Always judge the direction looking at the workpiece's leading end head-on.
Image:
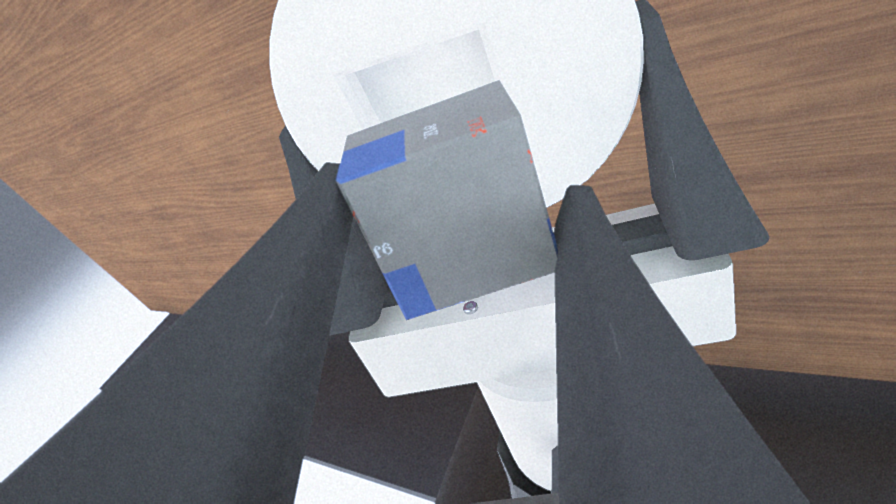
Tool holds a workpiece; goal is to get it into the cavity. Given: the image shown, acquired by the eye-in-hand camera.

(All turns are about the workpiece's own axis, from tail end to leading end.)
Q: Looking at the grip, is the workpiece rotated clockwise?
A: yes
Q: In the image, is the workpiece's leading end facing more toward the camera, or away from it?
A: away
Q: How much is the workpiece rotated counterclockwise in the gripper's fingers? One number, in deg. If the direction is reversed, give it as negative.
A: -23
